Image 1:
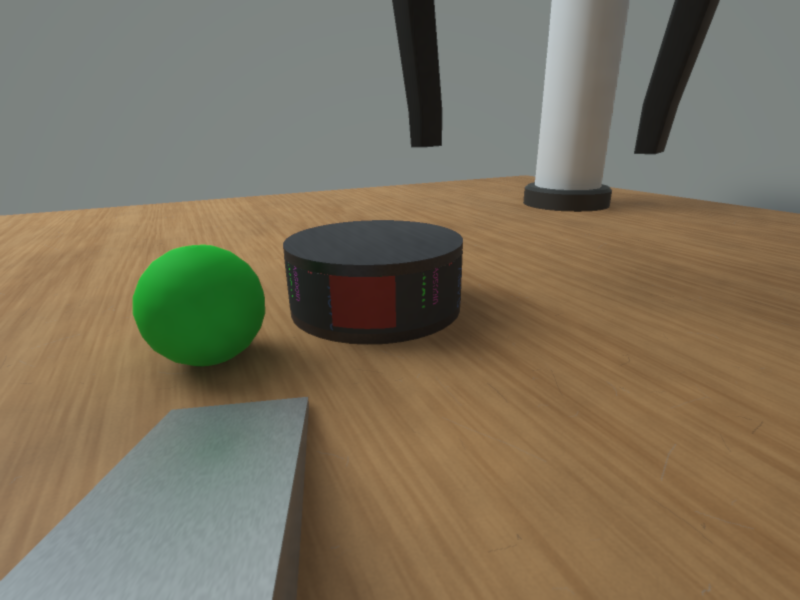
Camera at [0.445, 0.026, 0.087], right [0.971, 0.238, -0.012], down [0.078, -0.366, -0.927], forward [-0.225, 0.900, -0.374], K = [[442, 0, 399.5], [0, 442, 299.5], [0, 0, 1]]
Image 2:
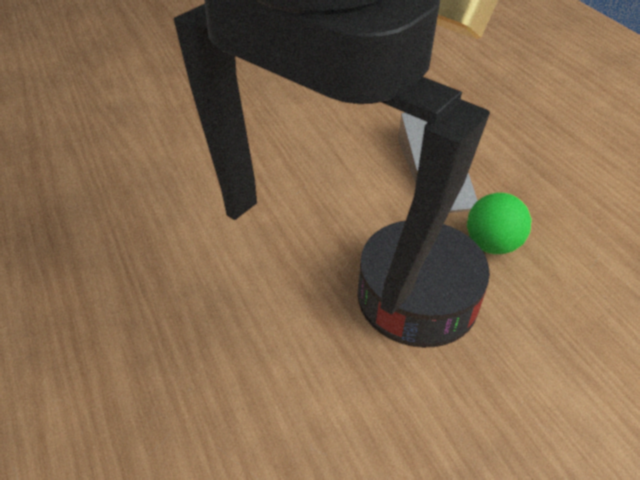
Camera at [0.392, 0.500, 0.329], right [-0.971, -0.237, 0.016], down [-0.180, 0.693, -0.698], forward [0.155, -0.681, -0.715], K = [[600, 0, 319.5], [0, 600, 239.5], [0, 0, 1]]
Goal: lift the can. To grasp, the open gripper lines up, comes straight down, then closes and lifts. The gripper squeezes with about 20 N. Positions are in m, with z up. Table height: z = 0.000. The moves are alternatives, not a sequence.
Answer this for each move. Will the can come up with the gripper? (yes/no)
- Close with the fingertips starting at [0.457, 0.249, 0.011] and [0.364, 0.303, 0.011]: no
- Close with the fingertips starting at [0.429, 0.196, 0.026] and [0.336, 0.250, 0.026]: yes
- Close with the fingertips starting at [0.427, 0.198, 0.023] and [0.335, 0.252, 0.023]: yes
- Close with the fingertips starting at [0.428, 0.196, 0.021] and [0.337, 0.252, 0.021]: yes
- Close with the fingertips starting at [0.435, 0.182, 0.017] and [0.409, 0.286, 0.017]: no
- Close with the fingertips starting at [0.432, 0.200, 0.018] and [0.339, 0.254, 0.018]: yes
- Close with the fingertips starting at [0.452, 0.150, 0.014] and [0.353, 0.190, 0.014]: no
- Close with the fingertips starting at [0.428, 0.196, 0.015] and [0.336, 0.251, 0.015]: yes
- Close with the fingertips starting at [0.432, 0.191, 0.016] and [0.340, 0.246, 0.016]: yes
